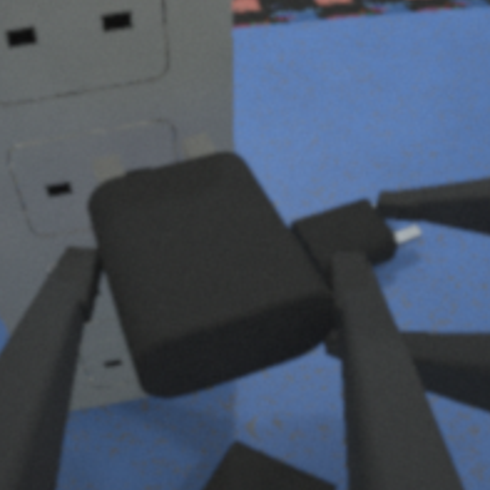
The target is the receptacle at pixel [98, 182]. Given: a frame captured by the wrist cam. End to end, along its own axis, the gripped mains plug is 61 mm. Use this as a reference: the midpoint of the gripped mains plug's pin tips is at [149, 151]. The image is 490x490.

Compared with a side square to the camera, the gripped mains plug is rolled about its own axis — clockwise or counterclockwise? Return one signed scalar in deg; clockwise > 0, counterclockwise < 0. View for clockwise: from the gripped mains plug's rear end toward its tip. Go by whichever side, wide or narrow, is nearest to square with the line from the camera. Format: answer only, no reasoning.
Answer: 12
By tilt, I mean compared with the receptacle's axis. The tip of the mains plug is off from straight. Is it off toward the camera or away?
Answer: away
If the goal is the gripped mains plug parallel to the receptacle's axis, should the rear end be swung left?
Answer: yes
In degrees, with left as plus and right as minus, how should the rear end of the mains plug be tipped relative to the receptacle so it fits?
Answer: +5°
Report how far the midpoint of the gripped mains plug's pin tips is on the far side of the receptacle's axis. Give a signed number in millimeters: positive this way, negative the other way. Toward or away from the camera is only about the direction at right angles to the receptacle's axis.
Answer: -17.0
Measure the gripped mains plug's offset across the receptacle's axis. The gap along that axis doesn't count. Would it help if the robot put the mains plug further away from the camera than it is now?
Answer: Yes
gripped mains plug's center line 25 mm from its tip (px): [179, 218]
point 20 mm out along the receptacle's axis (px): [107, 237]
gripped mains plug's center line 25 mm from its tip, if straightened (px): [170, 227]
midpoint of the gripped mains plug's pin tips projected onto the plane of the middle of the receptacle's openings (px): [142, 123]
